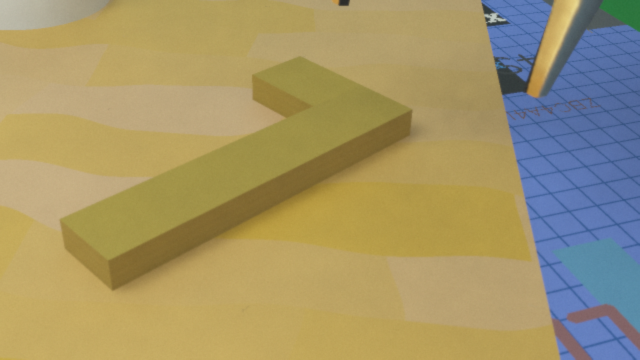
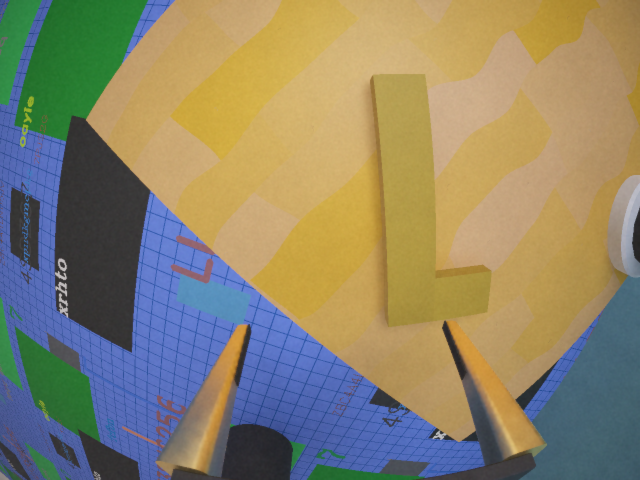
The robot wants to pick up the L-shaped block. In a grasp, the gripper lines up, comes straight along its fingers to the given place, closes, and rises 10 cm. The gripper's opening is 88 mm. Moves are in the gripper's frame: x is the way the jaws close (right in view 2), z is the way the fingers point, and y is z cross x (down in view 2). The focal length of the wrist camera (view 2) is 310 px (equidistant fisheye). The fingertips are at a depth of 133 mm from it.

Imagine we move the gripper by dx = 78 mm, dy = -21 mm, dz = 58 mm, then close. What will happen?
A finger hits the L-shaped block on the way in.
